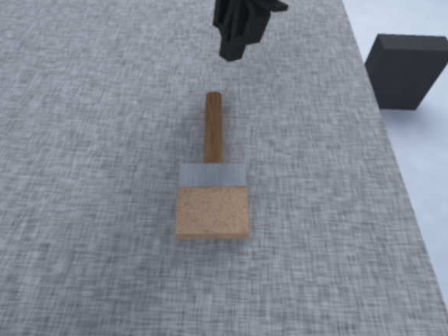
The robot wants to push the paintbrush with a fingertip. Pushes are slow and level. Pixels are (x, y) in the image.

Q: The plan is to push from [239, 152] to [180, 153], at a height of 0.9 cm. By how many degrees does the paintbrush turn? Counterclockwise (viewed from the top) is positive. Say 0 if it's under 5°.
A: 39
